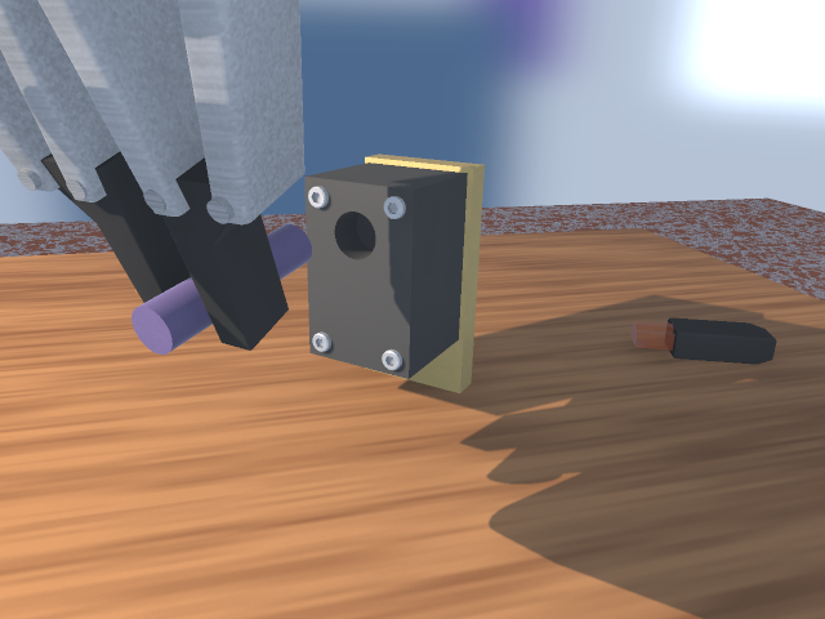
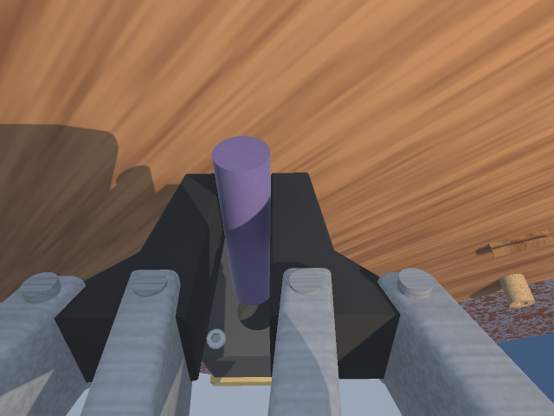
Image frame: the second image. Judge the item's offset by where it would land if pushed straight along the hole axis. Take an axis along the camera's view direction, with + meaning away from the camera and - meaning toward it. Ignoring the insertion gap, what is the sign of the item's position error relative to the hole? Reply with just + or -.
-
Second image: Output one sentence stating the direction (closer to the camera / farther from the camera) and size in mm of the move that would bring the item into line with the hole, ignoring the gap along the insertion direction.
Move it 3.5 mm farther from the camera.
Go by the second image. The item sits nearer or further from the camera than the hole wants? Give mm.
Nearer, 3.5 mm.
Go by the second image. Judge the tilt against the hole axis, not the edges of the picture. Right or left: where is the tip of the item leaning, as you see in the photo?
left
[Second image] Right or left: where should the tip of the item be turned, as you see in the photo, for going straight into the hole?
right
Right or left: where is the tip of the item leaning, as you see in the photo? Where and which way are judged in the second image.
left
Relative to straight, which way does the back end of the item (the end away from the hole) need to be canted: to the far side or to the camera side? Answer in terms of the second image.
Camera side
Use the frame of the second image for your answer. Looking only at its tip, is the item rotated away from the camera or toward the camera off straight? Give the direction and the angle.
Toward the camera, 9°
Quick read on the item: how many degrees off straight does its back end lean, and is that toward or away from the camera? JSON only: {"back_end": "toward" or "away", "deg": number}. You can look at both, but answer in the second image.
{"back_end": "away", "deg": 9}
